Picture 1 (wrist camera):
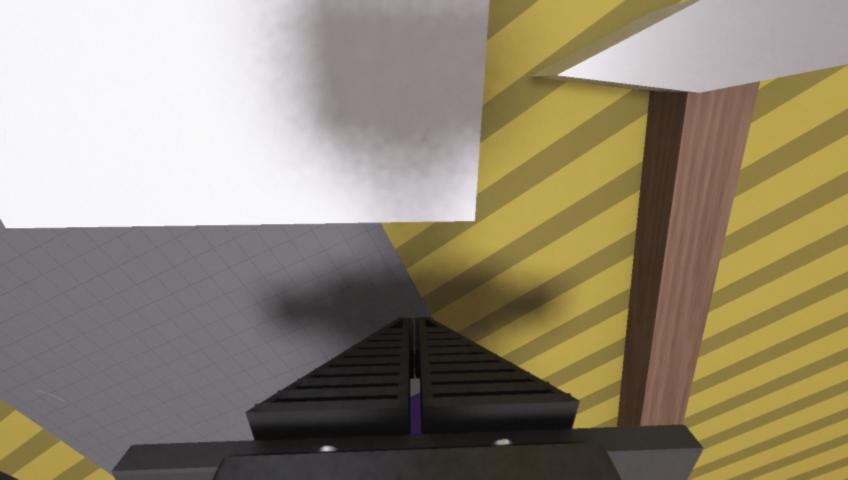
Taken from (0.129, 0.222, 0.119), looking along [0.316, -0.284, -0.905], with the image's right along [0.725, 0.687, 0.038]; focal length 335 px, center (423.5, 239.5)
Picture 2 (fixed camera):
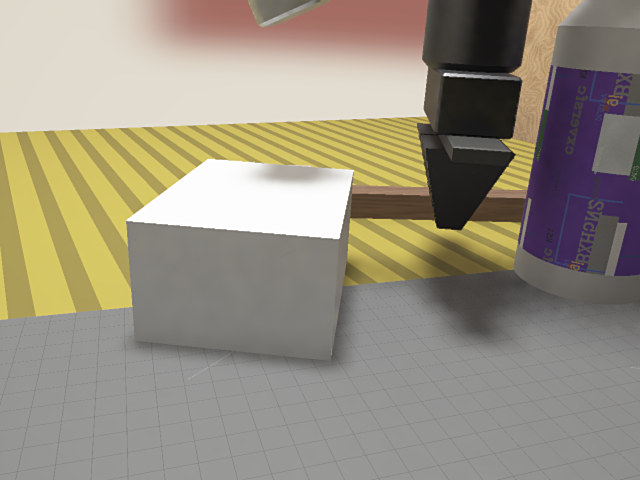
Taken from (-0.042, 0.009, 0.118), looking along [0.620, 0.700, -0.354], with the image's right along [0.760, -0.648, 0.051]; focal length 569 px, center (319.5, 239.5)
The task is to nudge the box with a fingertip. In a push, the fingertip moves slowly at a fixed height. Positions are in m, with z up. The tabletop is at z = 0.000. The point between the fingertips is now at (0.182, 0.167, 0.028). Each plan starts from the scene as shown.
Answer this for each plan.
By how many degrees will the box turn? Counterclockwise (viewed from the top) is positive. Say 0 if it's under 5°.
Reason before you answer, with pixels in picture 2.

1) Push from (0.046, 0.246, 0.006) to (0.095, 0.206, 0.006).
Center of mass: (259, 243)
Path: (118, 275) to (256, 280)
Looking along the push, its line passes 0.001 m left of the center of mass.
That leaves almost no lever to turn it.
Answer: 0

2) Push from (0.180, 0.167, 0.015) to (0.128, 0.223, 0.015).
Center of mass: (259, 243)
Path: (441, 250) to (290, 237)
Looking along the push, its line passes 0.036 m right of the center of mass.
Pushing on the right turns it counterclockwise.
Answer: 18

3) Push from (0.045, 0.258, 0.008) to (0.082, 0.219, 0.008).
Center of mass: (259, 243)
Path: (104, 261) to (216, 272)
The line of the push goes through the center of mass.
That leaves almost no lever to turn it.
Answer: 0

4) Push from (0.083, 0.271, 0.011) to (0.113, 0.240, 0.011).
Center of mass: (259, 243)
Path: (167, 233) to (248, 240)
Looking along the push, its line passes 0.037 m left of the center of mass.
Pushing on the left turns it clockwise.
Answer: -14
